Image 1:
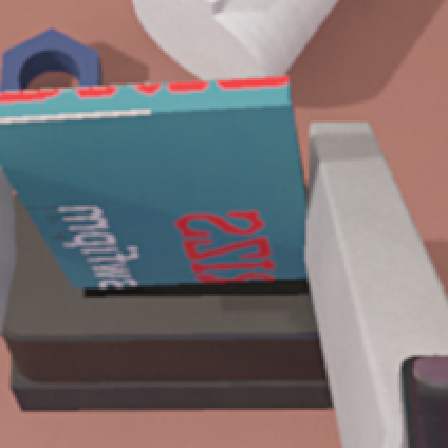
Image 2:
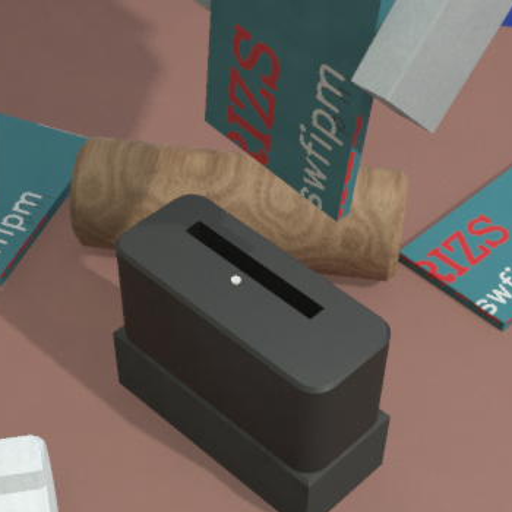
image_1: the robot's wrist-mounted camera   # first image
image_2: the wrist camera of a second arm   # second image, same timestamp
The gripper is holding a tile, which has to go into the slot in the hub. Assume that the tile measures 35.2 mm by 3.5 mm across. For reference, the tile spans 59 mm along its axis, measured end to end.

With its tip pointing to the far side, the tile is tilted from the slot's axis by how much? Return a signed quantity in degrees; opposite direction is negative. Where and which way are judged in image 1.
-1
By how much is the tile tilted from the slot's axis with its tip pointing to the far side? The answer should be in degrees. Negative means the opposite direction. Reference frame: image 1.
-1
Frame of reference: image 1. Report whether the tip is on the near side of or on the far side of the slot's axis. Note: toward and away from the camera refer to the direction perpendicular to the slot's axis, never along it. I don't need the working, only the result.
near side
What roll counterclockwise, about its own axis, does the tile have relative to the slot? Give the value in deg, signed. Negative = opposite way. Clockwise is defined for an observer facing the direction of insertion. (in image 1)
0
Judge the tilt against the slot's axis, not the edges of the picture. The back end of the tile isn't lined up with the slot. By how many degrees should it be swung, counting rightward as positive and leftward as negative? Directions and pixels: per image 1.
+6°
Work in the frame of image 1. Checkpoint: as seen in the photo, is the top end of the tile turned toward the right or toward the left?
left
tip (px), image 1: (194, 271)
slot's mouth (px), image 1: (197, 282)
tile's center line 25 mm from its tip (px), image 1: (170, 208)
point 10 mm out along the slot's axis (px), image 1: (196, 262)
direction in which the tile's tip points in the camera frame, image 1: [0.14, 0.48, 0.87]
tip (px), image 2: (275, 166)
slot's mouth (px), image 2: (252, 268)
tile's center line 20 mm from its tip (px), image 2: (285, 84)
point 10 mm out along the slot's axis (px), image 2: (253, 232)
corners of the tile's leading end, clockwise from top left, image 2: (204, 121), (217, 113), (349, 213), (336, 222)
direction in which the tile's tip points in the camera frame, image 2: [-0.08, 0.53, 0.85]
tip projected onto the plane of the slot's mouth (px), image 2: (272, 254)
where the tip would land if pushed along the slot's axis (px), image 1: (197, 317)
